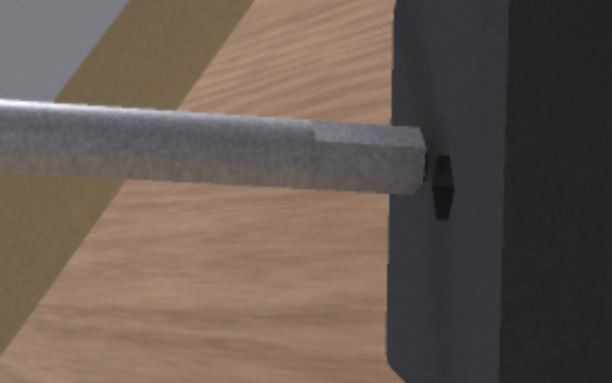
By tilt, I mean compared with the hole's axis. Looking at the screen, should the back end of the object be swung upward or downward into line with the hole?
downward

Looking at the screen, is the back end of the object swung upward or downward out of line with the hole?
upward

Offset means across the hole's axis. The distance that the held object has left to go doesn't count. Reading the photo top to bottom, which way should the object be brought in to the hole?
Toward the bottom

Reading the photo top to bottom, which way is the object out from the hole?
Toward the top

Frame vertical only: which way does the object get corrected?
Toward the bottom

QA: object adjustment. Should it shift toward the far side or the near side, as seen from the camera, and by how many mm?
Near side, 2.0 mm

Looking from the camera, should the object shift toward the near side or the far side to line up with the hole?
Near side

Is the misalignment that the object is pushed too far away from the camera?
Yes
